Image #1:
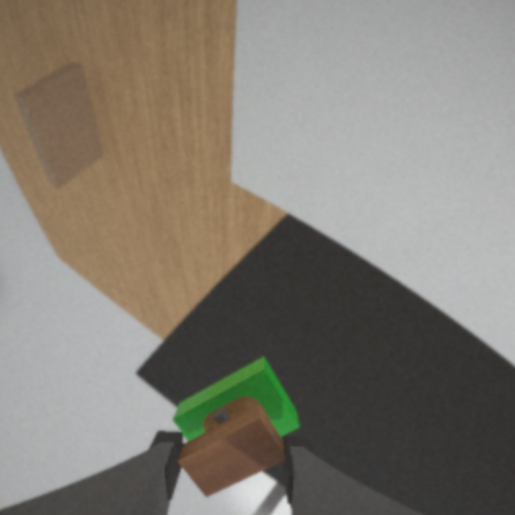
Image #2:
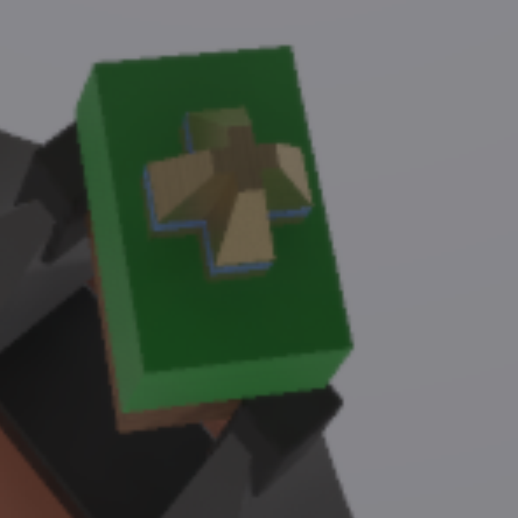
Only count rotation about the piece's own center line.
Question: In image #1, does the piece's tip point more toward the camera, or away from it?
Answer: away
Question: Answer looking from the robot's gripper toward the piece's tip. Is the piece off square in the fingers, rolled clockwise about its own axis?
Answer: no
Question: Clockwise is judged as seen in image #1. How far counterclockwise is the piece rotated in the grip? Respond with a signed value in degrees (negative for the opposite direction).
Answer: +32
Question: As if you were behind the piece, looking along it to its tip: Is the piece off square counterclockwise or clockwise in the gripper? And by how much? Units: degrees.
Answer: 32° counterclockwise
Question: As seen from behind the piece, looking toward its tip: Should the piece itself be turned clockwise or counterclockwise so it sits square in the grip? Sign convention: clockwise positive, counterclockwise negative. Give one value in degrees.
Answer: +32
